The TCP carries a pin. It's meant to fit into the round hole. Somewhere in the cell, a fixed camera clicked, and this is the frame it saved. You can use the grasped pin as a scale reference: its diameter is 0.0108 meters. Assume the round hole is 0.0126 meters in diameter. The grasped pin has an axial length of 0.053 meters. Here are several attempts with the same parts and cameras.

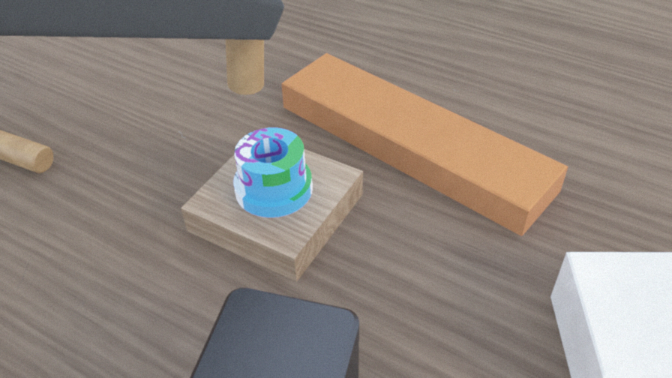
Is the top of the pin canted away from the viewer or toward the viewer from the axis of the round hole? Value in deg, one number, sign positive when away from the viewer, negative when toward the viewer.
0
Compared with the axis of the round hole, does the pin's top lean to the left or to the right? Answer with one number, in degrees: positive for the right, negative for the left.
5
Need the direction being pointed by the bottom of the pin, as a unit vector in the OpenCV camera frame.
[-0.07, 0.71, 0.70]
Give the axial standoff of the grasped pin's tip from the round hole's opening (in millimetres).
27.4

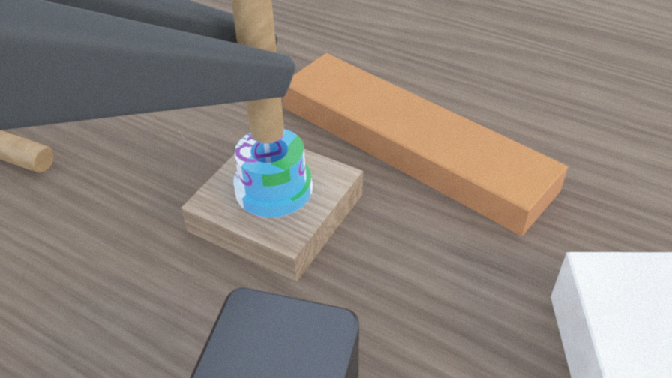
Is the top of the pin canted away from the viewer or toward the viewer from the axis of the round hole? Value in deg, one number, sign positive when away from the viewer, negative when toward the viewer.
0
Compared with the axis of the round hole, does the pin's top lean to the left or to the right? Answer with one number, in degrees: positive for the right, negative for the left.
0
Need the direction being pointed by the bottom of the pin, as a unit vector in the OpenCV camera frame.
[0.02, 0.70, 0.71]
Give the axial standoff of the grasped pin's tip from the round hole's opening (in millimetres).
7.2

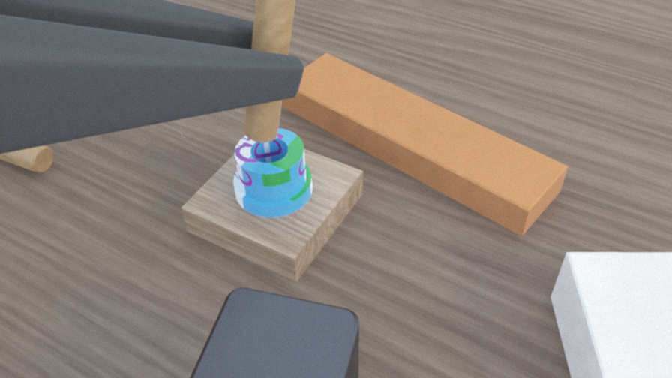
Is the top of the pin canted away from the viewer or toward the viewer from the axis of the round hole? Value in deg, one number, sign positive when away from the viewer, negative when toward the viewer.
3
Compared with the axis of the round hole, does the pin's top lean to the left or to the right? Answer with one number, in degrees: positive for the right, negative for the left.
11
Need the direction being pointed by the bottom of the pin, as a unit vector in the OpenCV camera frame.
[-0.16, 0.74, 0.65]
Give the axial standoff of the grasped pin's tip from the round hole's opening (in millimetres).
7.9

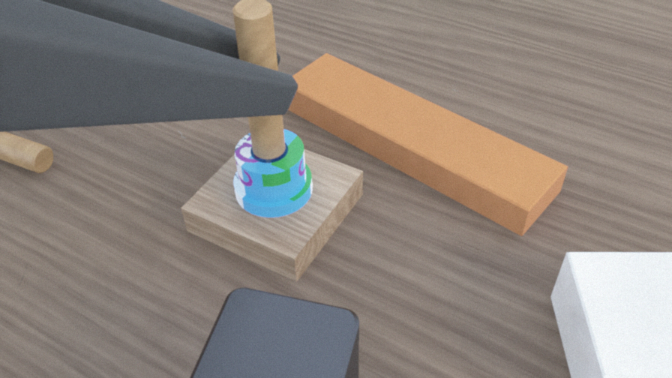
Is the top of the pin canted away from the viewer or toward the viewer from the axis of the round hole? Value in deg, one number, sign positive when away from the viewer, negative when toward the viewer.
0
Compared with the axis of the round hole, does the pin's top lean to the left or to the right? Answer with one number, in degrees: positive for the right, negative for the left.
0
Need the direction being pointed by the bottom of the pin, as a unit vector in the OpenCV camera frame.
[0.02, 0.70, 0.71]
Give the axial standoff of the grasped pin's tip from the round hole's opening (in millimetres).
0.2

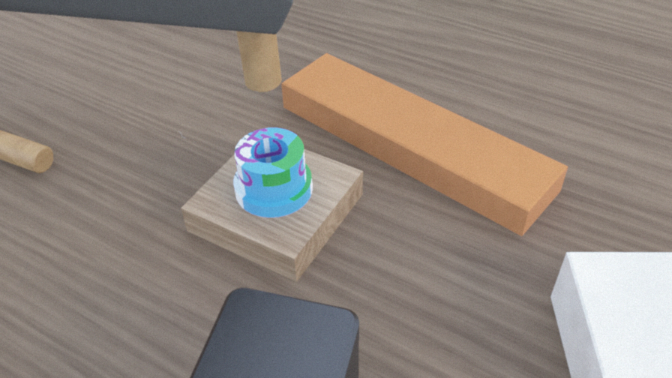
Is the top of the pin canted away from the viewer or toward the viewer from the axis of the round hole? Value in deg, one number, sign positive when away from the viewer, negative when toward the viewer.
0
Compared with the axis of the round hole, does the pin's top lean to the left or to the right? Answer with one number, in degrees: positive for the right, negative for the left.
-1
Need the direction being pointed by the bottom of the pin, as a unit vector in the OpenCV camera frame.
[0.04, 0.70, 0.72]
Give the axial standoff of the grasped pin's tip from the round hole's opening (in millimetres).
29.1

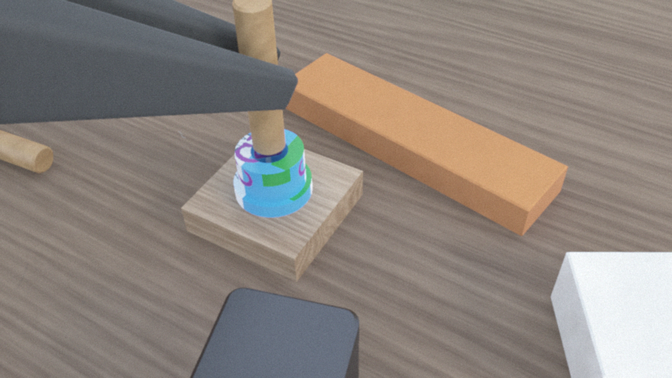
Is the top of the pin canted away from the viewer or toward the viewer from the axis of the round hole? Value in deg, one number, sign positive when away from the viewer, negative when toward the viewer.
0
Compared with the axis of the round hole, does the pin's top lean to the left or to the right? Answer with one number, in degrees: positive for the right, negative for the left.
0
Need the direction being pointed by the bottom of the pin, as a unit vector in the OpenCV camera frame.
[0.02, 0.71, 0.71]
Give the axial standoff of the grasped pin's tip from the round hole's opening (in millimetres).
2.0

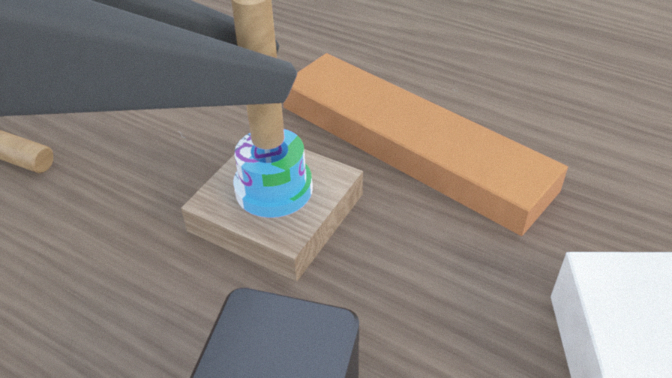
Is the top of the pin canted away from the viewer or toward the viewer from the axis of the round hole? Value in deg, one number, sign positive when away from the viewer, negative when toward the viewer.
0
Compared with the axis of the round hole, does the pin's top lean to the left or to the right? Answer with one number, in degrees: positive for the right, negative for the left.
0
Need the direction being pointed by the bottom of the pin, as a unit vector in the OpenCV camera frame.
[0.02, 0.70, 0.71]
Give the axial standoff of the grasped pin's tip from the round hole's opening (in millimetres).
4.5

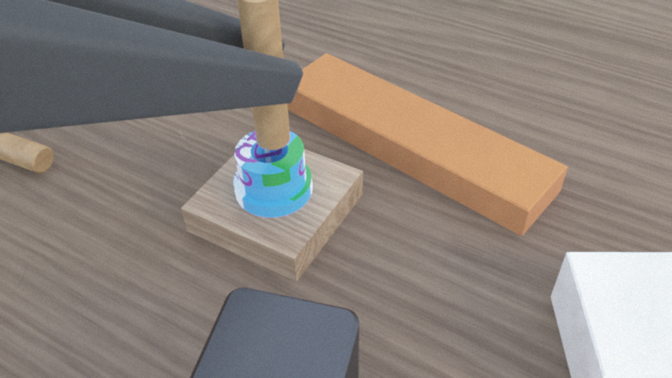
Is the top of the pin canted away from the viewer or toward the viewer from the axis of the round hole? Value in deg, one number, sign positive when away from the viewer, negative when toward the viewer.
0
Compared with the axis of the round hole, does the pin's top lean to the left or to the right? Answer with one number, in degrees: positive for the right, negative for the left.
0
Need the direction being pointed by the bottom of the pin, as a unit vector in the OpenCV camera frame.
[0.02, 0.70, 0.71]
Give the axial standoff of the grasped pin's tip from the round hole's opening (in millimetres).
6.8
